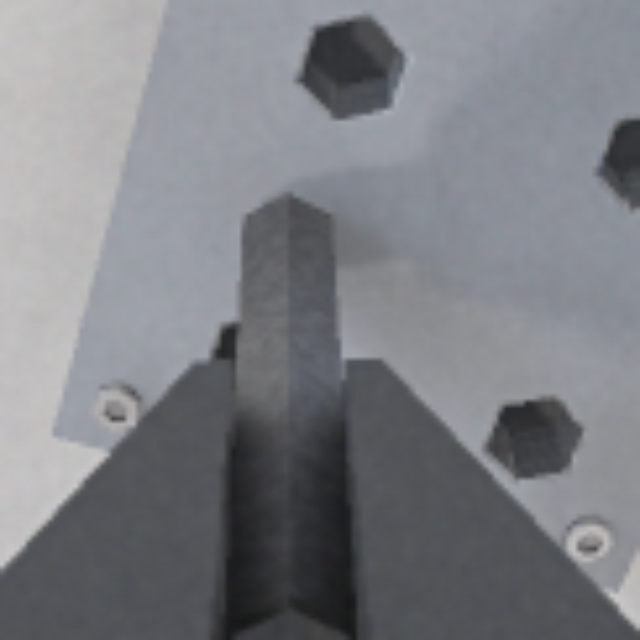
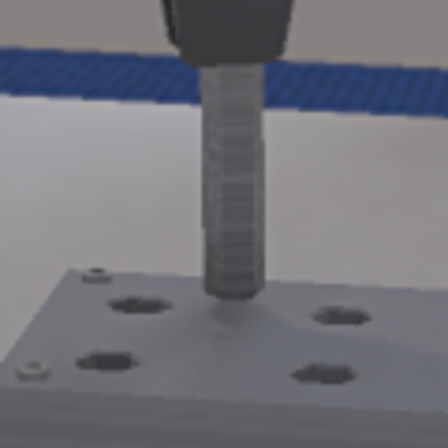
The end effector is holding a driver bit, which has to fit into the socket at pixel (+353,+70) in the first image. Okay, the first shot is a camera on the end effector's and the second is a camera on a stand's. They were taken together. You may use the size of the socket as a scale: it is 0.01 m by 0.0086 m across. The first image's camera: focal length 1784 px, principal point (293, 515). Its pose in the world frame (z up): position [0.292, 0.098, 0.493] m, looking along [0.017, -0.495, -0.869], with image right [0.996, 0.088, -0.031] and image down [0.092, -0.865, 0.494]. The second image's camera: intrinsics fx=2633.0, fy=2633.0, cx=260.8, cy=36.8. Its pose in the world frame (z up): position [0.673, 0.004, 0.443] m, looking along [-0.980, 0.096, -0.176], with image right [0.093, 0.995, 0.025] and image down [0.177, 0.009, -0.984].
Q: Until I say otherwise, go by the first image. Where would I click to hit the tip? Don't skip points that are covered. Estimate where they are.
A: (287, 237)

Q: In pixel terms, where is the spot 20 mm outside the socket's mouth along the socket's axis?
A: (352, 139)

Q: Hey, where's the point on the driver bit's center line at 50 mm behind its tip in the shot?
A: (289, 521)

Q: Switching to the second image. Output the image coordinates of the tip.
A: (234, 292)

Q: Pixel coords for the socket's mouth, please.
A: (340, 315)

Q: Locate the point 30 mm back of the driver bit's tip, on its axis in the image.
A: (232, 99)

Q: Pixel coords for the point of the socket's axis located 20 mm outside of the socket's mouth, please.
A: (345, 185)

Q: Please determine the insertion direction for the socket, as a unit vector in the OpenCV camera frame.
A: [-0.03, 0.98, 0.18]

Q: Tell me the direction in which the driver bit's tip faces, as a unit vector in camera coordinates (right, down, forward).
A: [0.01, 0.98, 0.22]

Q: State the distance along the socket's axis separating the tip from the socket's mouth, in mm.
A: 2.3 mm

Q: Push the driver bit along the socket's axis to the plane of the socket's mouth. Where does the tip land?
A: (234, 307)

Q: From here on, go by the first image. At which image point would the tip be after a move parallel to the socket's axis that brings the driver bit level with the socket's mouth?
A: (288, 229)

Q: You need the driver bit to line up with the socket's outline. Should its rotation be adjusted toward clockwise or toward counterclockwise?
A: It should be adjusted toward clockwise.

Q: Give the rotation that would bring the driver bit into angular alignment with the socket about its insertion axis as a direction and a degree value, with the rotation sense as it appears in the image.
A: clockwise 17 deg

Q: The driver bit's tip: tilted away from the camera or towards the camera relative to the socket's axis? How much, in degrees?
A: Towards, 2°

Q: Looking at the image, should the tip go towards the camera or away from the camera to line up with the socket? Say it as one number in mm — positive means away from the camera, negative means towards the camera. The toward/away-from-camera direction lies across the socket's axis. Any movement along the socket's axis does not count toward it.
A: -15.4

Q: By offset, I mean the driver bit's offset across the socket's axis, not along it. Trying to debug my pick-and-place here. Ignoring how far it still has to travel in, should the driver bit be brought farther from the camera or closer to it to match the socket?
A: Closer

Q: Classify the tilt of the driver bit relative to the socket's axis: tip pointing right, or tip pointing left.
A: Left

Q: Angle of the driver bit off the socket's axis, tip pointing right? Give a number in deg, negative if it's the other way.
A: -2
